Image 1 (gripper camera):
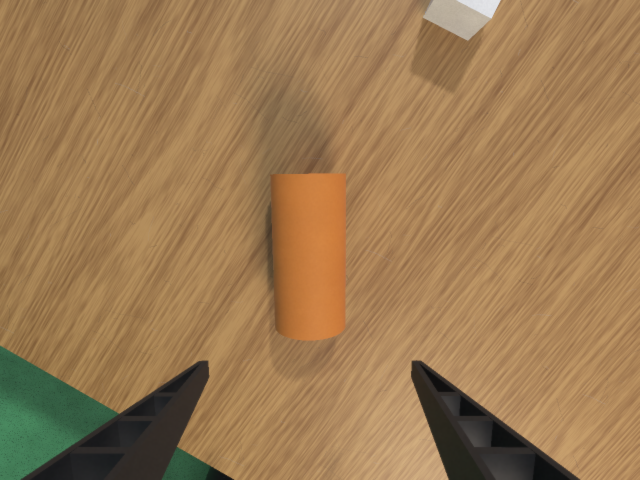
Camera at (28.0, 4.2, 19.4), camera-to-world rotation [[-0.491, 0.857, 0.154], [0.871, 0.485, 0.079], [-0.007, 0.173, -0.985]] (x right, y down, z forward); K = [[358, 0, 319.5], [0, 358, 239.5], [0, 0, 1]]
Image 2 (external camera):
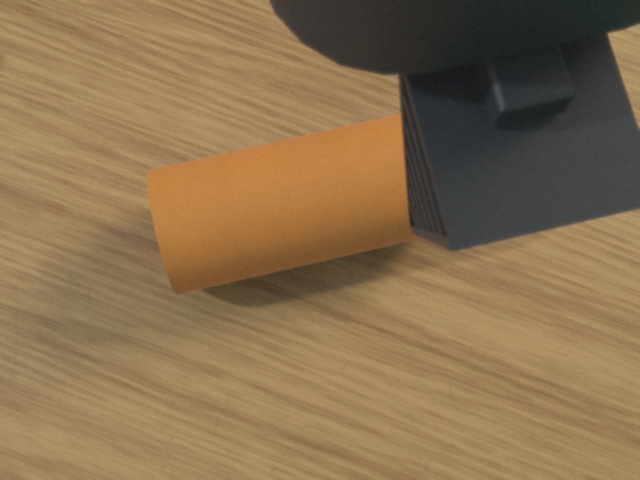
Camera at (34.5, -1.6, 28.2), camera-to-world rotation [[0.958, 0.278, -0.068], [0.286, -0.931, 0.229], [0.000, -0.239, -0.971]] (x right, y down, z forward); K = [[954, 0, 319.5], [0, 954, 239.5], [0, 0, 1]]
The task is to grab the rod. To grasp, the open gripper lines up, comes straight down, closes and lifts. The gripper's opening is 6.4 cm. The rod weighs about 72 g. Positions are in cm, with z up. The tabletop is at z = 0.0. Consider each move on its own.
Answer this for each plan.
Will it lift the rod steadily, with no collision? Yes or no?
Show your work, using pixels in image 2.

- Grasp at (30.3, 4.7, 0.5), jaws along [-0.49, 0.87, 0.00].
Open fingertips: (224, 128) and (268, 330)
Their height above the table: 0.5 cm
Way in: clear.
The fingers overlap it by 3.1 cm from their tips.
Width at the pads: 3.6 cm
Once gripped, the pads press on it head-on.
Weight: about 72 g
Center of mass: (293, 202), 1.5 cm horizontally from the middle of where it's gripped
The pads can hold that.
Answer: Yes

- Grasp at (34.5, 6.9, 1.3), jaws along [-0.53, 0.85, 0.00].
Open fingertips: (371, 94) and (434, 295)
Their height above the table: 1.3 cm
Way in: clear.
The fingers overlap it by 2.3 cm from their tips.
Width at the pads: 3.6 cm
Once gripped, the pads press on it about 5° from head-on.
Weight: about 72 g
Center of mass: (293, 202), 3.2 cm horizontally from the middle of where it's gripped
The pads can hold that.
Answer: Yes

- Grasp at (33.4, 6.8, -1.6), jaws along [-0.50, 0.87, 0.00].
Open fingertips: (340, 119) and (387, 304)
Their height above the table: -1.6 cm
Way in: a finger hits the table at (331, 98).
Answer: No

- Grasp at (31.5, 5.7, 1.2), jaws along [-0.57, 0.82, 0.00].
Open fingertips: (259, 104) and (325, 303)
Their height above the table: 1.2 cm
Way in: clear.
The fingers overlap it by 2.4 cm from their tips.
Width at the pads: 3.6 cm
Once gripped, the pads press on it head-on.
Weight: about 72 g
Center of mass: (293, 202), 0.0 cm horizontally from the middle of where it's gripped
The pads can hold that.
Answer: Yes

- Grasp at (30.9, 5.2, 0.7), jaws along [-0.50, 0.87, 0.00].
Open fingertips: (245, 119) and (291, 320)
Their height above the table: 0.7 cm
Way in: clear.
The fingers overlap it by 2.9 cm from their tips.
Width at the pads: 3.6 cm
Once gripped, the pads press on it head-on.
Weight: about 72 g
Center of mass: (293, 202), 0.8 cm horizontally from the middle of where it's gripped
The pads can hold that.
Answer: Yes

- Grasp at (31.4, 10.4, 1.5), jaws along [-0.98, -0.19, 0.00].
Open fingertips: (230, 45) and (440, 64)
Their height above the table: 1.5 cm
Way in: clear.
Between the pads: nothing. They close 1.6 cm to the side of it.
Answer: No
